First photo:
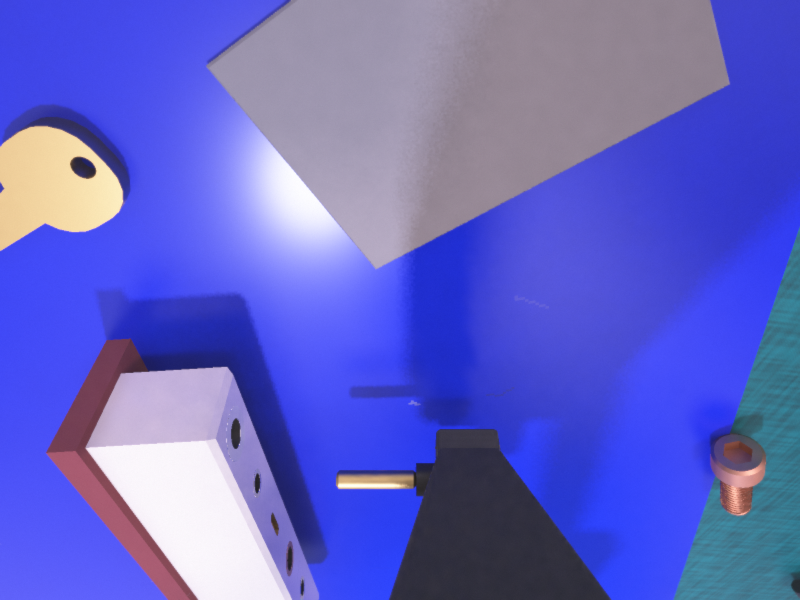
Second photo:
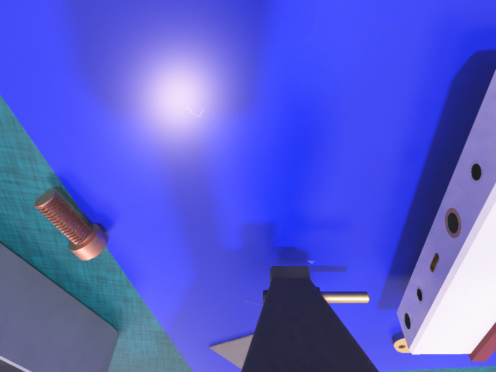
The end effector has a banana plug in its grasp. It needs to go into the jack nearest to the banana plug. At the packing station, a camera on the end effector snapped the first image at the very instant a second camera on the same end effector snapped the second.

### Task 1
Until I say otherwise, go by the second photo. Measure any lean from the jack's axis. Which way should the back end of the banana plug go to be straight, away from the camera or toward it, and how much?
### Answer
Away from the camera, 4 degrees.

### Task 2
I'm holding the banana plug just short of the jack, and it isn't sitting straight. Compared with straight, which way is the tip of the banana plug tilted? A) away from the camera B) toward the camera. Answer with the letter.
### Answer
A
